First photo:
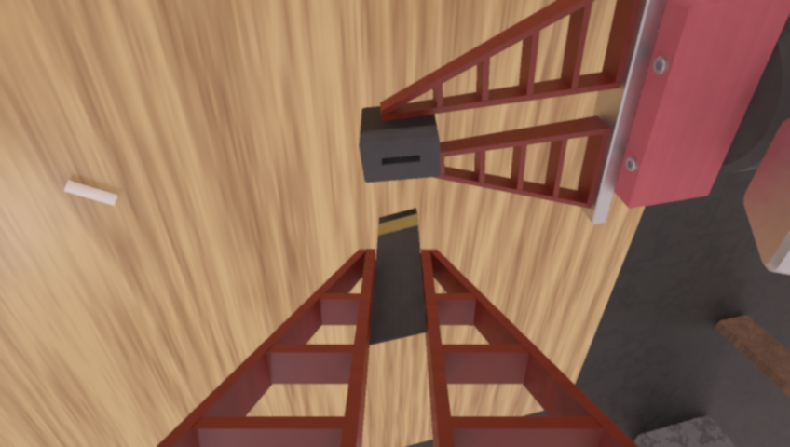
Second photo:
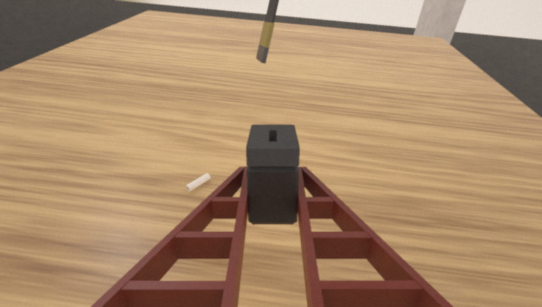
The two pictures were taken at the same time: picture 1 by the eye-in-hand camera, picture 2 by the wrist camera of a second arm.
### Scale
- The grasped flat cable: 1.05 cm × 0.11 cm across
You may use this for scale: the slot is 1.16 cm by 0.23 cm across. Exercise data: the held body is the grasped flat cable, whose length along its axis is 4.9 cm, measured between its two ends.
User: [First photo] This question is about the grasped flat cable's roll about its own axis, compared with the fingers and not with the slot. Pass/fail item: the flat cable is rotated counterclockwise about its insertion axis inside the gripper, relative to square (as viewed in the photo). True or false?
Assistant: True
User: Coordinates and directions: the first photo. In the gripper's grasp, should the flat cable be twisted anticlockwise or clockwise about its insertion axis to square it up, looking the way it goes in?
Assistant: Clockwise
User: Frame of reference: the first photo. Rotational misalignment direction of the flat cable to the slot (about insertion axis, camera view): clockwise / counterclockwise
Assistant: counterclockwise
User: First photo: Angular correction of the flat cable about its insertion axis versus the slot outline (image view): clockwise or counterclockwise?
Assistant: clockwise
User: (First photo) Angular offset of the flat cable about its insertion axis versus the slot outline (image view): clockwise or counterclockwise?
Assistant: counterclockwise
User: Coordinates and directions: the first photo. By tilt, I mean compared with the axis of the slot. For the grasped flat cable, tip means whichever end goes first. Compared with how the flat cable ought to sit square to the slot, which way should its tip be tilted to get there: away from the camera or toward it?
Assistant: Toward it
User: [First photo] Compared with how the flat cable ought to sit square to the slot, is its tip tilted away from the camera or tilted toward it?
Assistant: Away from the camera
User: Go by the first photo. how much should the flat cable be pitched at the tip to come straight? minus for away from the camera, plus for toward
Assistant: +13.7°
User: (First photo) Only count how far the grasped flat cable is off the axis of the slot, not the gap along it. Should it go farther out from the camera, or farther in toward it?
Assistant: Farther in toward the camera, 4 mm.
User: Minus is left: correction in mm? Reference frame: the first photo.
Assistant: 1 mm
